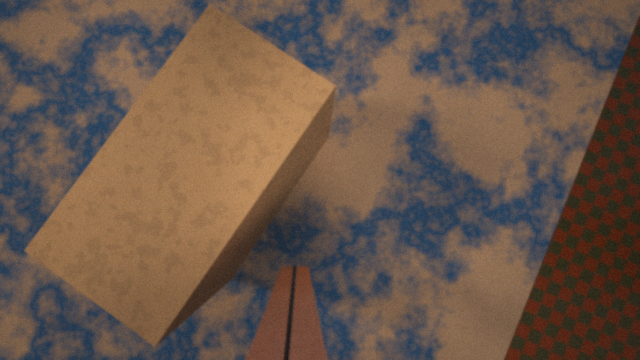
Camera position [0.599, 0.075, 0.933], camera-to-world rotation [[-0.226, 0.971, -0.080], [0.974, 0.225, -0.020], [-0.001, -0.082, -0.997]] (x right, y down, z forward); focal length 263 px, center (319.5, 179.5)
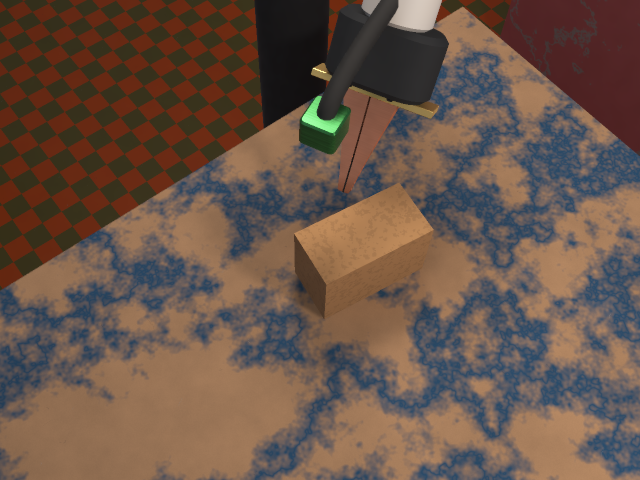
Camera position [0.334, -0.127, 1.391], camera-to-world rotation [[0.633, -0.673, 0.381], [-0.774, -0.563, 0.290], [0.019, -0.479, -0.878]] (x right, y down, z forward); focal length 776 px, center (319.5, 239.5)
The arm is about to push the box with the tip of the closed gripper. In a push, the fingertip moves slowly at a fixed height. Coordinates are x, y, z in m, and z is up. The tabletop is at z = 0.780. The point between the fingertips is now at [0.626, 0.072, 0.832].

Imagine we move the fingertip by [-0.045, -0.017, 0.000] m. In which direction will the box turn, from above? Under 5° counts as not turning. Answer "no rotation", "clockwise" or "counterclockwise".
counterclockwise

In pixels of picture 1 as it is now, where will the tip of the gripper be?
[281, 145]

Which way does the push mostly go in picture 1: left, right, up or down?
up

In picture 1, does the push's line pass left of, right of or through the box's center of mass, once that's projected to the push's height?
Right of it
